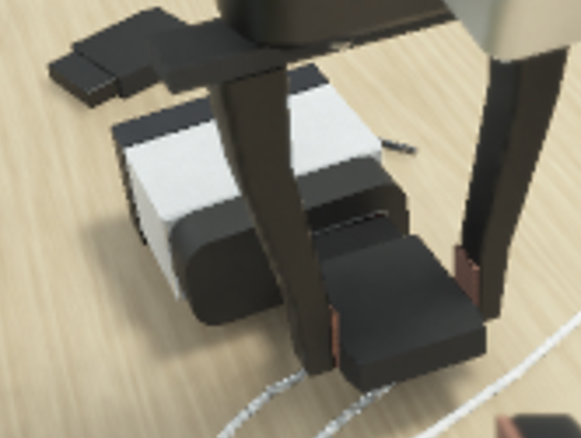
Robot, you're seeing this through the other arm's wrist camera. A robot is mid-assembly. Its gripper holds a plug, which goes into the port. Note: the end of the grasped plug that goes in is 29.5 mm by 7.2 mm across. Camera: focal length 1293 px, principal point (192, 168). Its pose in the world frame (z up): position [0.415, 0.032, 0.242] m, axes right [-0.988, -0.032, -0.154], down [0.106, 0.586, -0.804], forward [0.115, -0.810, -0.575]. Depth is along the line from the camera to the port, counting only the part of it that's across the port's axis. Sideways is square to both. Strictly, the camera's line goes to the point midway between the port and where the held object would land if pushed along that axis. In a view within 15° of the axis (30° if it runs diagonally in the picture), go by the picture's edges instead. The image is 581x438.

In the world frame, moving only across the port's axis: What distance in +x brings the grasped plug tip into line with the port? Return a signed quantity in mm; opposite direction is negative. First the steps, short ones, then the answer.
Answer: Move right ≈ -0.9 mm, along [-0.87, -0.32, 0.38]
Move away from the camera ≈ -0.4 mm, along [-0.36, -0.13, -0.93]
x: -0.9 × -0.87 + -0.4 × -0.36 = 0.9 mm
=> 0.9
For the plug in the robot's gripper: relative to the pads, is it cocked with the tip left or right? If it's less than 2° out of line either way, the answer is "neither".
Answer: neither
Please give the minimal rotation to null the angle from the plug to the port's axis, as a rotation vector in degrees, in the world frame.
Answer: [0, 0, 0]
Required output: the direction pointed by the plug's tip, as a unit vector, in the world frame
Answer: [0.35, -0.94, 0.00]
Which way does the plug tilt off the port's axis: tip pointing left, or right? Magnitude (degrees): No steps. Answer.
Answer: 0°
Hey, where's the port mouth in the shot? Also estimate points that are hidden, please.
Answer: (333, 240)
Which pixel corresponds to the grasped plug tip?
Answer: (337, 240)
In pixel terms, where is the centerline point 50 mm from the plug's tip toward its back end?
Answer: (422, 358)
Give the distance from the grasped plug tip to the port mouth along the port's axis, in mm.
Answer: 0.2 mm
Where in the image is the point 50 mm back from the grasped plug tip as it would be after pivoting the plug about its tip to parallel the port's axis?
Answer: (423, 358)
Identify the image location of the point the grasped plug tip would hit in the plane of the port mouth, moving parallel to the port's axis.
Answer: (336, 239)
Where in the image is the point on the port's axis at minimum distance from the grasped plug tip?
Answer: (333, 241)
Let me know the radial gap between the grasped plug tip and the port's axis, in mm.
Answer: 1.0 mm
